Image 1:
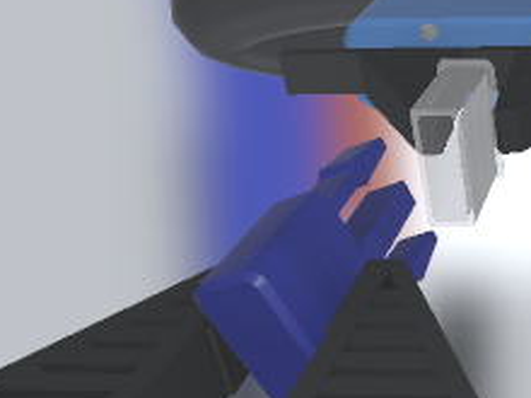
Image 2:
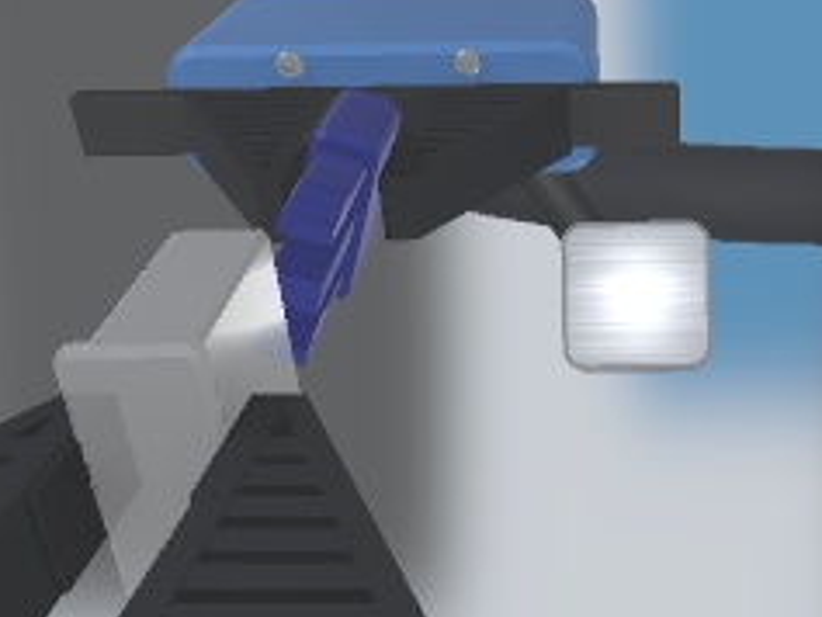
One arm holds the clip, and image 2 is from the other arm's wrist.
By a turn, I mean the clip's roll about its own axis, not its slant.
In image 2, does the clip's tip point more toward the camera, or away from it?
toward
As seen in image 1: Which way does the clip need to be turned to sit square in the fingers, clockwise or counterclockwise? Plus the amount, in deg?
19° clockwise
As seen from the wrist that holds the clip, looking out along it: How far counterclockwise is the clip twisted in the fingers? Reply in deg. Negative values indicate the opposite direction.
19
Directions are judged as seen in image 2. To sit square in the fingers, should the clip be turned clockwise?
no
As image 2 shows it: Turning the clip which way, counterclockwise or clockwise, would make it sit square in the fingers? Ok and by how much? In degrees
19° counterclockwise
